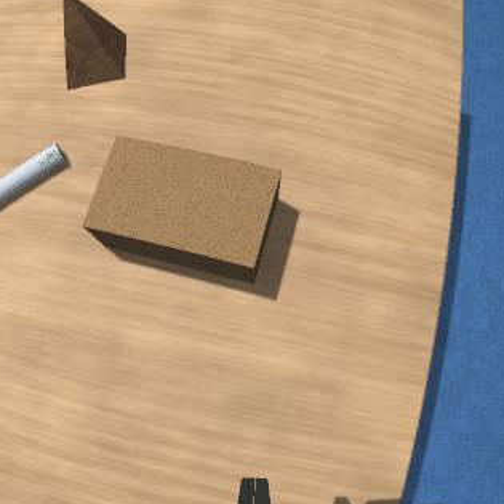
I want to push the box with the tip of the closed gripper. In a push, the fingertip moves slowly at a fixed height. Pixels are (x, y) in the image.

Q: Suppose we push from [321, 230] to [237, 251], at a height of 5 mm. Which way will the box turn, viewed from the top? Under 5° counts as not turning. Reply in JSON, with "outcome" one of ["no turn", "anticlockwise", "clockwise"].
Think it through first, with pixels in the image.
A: In the image, it goes mostly left.
The center of mass is at [185, 209]. Projected to the push's height, it's at [189, 218].
The push's line passes below the center of mass.
Pushing left, below the center of mass, turns it clockwise.
Answer: {"outcome": "clockwise"}
